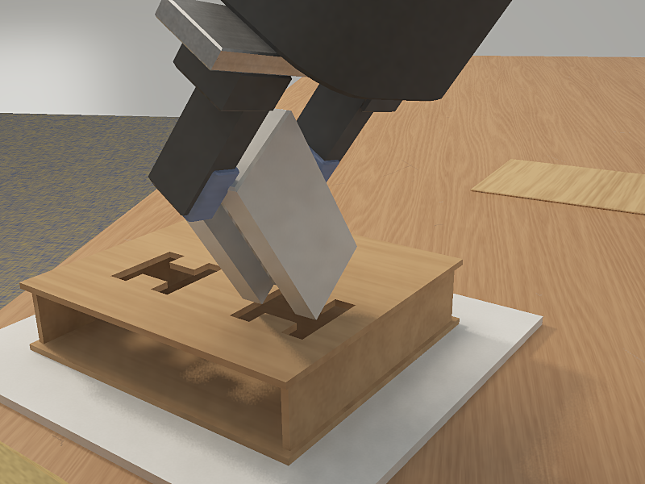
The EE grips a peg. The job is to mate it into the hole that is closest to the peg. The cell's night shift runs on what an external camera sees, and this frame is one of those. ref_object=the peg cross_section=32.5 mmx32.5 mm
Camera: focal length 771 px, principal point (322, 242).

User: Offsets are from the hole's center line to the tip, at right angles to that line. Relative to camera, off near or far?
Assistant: Far
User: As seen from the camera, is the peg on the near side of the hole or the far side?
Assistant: far
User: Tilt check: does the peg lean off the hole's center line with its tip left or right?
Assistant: right
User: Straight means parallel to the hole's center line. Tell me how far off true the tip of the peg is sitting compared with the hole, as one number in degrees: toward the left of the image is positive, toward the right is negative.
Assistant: -19°
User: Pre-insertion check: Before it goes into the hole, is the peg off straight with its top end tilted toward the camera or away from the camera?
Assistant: Its top end is tilted 29° toward the camera.
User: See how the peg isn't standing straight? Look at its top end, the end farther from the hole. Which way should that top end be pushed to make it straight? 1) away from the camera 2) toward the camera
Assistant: 1
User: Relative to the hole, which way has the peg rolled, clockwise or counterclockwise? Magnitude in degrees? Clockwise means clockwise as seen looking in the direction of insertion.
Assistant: 2° counterclockwise
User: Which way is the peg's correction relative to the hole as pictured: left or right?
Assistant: Left
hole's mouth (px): (293, 310)
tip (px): (300, 274)
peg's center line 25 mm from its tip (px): (275, 232)
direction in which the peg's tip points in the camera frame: [0.32, 0.60, 0.73]
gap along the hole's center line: 13 mm
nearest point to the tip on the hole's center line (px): (292, 278)
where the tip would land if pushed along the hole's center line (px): (301, 305)
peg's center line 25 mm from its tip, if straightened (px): (299, 208)
